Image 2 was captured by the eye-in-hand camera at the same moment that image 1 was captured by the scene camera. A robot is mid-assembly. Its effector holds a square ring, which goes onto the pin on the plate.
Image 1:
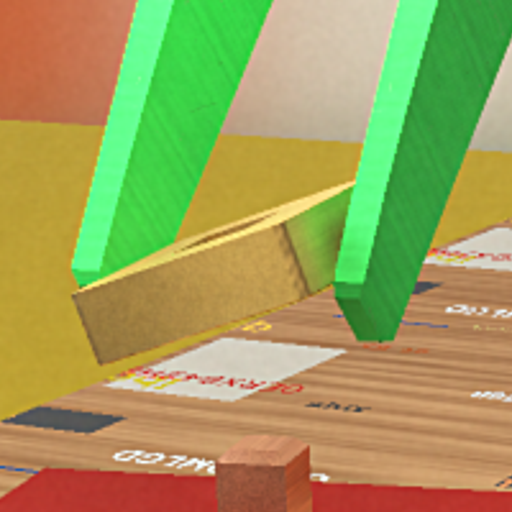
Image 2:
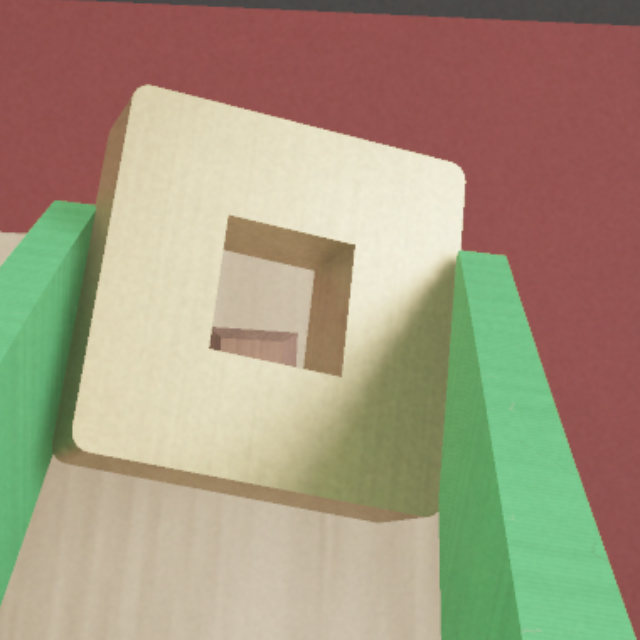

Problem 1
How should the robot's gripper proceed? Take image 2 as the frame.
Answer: Swing the square ring's top 19.3° left and 2.3° up in the image, pivoting on its lower end. Turn it 3.7° counterclockwise, as seen from its top. Move the square ring 1.2 mm down in the image. Then slide it straight on.
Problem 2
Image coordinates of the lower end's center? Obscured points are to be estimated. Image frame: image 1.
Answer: [252, 303]
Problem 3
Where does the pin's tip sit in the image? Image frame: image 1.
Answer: [262, 442]
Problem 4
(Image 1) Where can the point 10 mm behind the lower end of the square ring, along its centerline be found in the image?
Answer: [231, 249]
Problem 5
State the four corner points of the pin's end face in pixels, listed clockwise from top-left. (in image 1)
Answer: [229, 448], [247, 434], [294, 437], [277, 450]
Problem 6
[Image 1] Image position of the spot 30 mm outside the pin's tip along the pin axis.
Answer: [253, 274]
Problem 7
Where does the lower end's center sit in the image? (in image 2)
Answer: [247, 318]
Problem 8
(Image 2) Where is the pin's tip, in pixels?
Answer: [250, 370]
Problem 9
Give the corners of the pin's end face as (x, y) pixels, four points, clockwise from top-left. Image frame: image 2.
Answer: [221, 337], [283, 342], [279, 404], [216, 399]
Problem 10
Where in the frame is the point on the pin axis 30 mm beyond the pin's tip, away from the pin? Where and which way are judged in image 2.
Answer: [246, 318]
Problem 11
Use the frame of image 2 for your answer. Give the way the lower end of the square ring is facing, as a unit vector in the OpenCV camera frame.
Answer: [-0.27, 0.32, 0.91]
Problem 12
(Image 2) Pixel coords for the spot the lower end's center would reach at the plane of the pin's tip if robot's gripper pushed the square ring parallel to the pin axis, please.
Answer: [250, 362]
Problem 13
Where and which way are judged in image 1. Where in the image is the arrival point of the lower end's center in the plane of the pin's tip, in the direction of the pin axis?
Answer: [259, 444]
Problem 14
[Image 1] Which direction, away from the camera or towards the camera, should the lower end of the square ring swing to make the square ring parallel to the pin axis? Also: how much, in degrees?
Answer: 7.9° away
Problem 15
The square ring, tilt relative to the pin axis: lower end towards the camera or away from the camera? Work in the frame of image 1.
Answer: towards
